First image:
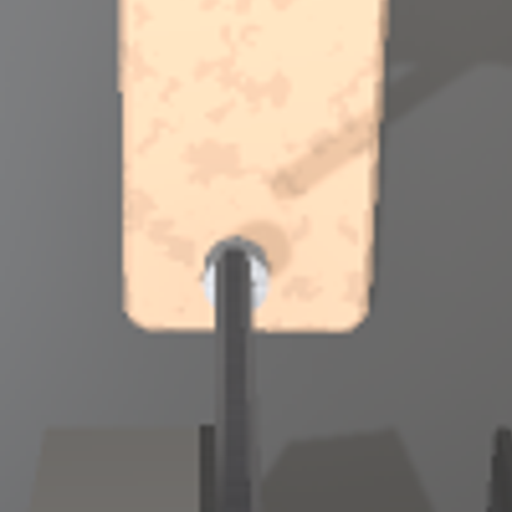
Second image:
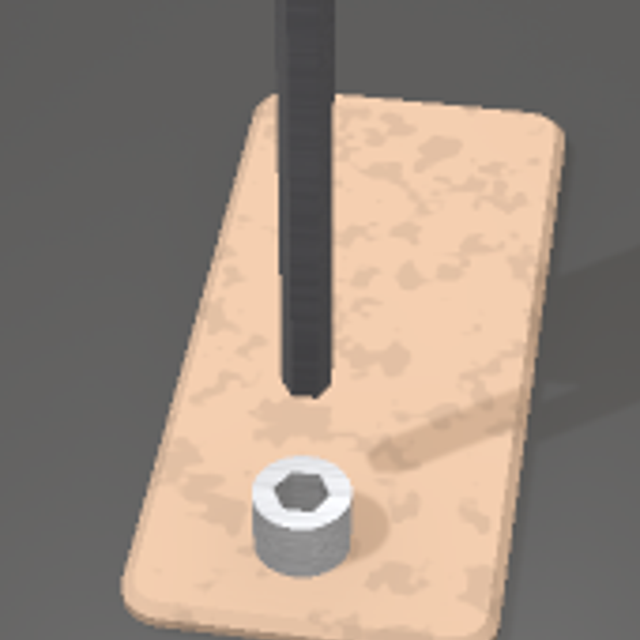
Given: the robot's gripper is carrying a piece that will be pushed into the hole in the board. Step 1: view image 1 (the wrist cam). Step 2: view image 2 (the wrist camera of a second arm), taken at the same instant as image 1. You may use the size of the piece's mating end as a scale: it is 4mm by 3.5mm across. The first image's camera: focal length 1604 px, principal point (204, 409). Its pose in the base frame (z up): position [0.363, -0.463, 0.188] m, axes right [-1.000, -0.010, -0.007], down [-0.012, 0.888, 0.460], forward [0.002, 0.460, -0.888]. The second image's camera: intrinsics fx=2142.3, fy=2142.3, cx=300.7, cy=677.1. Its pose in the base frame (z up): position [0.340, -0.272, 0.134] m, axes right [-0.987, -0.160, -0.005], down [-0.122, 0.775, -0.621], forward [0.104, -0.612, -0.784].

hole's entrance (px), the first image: (236, 285)
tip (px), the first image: (233, 260)
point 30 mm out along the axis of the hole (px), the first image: (239, 397)
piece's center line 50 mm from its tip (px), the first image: (238, 475)
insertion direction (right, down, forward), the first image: [0.01, -0.46, 0.89]
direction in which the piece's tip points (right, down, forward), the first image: [0.01, -0.46, 0.89]
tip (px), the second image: (306, 384)
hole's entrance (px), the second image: (301, 492)
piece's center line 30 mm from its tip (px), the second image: (304, 64)
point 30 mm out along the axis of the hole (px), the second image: (299, 191)
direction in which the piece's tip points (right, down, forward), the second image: [0.01, 0.62, 0.78]
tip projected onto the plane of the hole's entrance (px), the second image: (307, 440)
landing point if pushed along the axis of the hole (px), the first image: (233, 240)

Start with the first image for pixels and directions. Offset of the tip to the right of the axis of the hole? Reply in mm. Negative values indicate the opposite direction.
-0.3

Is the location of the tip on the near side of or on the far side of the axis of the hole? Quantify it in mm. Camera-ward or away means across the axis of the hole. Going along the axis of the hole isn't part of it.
near side, 5.7 mm
